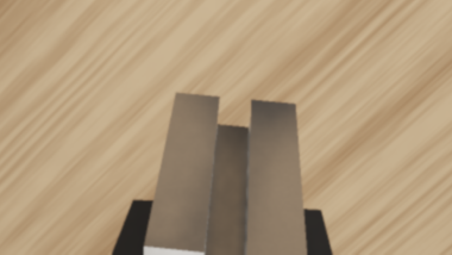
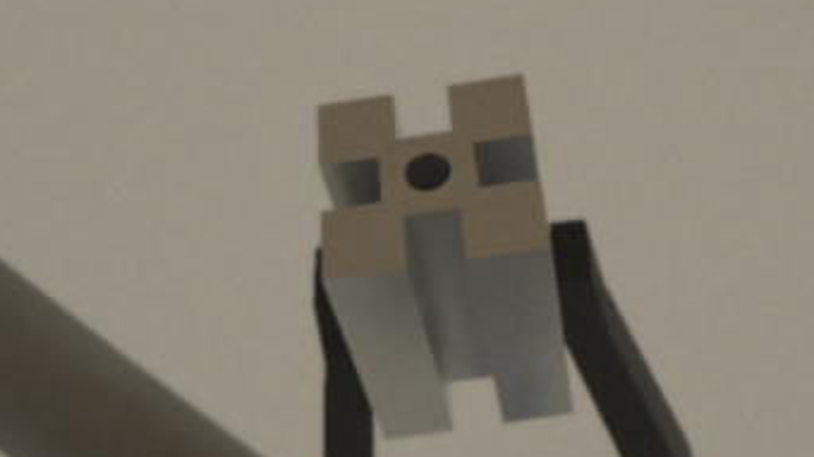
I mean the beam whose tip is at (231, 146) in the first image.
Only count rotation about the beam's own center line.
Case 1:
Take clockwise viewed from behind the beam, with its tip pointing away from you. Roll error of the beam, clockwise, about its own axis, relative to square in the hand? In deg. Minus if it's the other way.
3

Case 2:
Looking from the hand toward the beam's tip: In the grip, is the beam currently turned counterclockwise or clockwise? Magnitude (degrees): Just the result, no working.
clockwise, 3°

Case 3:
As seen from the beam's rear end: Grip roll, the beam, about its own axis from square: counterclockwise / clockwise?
clockwise
